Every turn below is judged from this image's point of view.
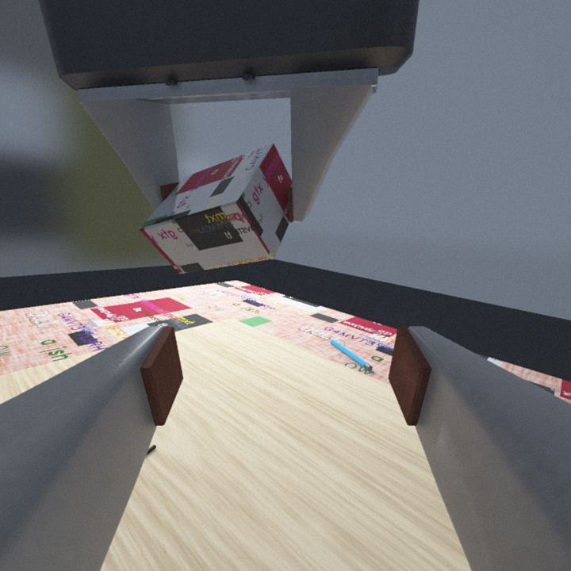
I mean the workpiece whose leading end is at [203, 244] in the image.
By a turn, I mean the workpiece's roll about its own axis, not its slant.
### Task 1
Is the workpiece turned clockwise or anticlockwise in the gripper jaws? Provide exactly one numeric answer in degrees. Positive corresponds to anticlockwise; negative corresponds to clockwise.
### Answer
19.2
